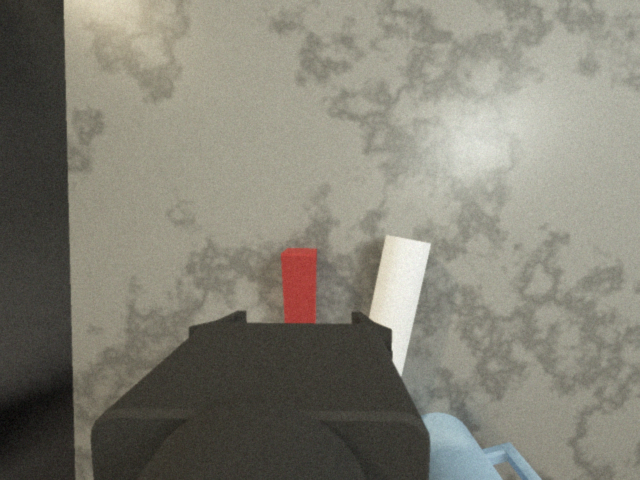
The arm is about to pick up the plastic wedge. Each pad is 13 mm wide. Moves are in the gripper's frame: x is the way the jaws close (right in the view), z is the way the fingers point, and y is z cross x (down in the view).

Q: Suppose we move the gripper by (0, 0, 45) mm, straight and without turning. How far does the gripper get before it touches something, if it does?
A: All the way
